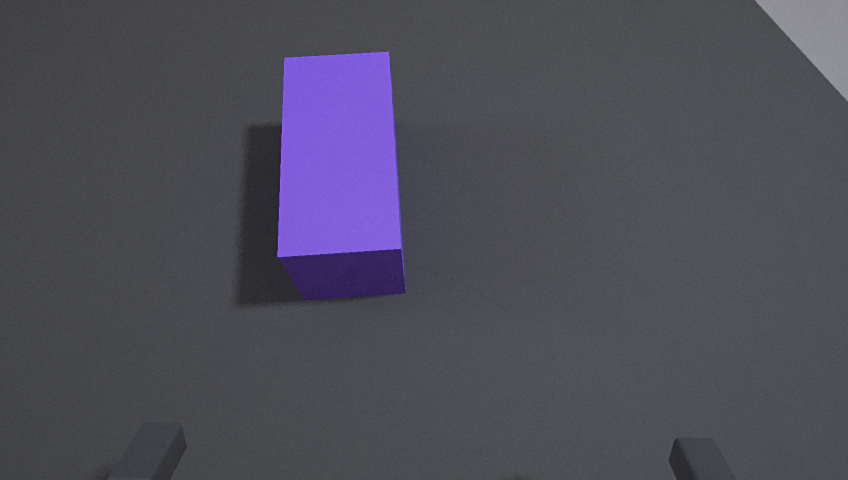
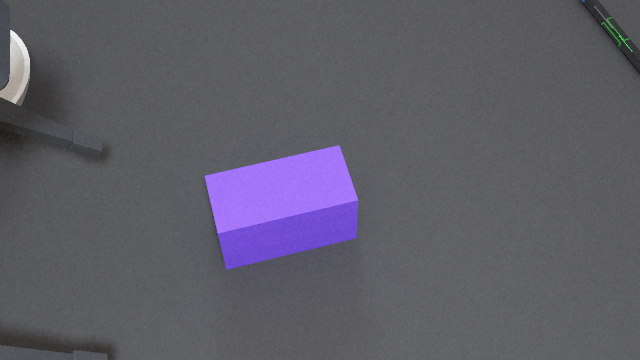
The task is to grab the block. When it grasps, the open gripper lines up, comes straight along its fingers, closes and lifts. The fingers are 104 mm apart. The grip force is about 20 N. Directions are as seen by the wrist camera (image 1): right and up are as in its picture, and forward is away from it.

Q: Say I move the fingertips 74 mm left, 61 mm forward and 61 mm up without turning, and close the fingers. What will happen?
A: A finger hits the block on the way in.

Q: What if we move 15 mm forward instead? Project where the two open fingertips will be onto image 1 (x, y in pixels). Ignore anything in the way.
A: (211, 414) and (643, 426)
